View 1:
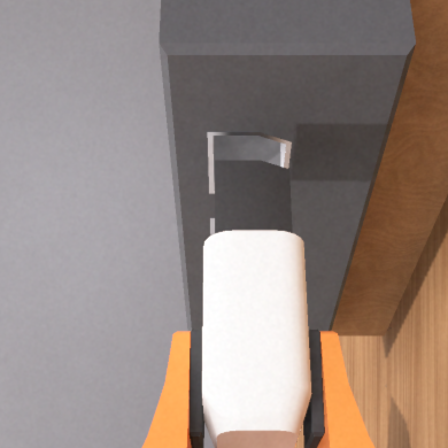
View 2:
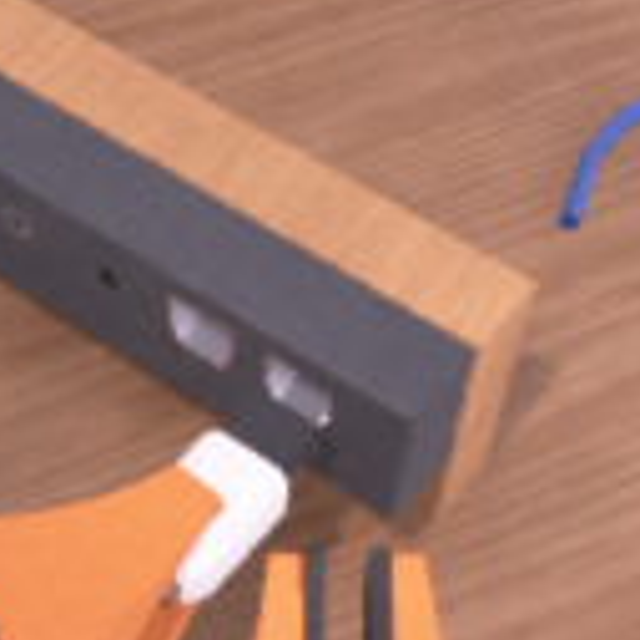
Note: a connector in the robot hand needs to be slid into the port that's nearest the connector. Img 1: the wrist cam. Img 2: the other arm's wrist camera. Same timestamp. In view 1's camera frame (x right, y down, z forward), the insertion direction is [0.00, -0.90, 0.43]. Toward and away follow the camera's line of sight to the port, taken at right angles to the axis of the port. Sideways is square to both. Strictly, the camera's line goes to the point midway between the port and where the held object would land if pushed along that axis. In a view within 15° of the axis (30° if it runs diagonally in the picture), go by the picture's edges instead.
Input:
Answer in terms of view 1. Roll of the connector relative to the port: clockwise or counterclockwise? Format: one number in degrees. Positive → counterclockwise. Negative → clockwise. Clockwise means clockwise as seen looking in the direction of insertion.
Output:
0
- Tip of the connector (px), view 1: [251, 187]
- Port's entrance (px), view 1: [248, 164]
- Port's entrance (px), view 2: [298, 394]
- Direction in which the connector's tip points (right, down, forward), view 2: [0.59, -0.66, 0.46]
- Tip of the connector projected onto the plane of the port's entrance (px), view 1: [250, 152]
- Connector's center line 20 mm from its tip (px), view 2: [232, 486]

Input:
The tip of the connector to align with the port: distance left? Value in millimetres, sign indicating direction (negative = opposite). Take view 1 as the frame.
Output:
0.4

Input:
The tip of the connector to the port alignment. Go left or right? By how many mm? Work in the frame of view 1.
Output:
Left, 0.4 mm
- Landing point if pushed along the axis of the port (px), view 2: [310, 403]
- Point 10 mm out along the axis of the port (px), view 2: [270, 424]
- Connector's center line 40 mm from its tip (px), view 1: [255, 403]
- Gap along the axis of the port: 7.6 mm
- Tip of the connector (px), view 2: [289, 425]
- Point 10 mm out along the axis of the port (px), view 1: [249, 209]
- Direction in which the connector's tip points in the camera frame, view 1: [0.00, -0.90, 0.43]

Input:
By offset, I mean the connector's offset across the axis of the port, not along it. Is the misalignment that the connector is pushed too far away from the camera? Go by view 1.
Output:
No
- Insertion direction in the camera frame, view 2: [0.59, -0.66, 0.46]

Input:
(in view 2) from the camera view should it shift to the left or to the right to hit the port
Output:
to the left

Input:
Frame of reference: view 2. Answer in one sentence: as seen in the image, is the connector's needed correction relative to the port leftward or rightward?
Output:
Its needed correction is leftward.
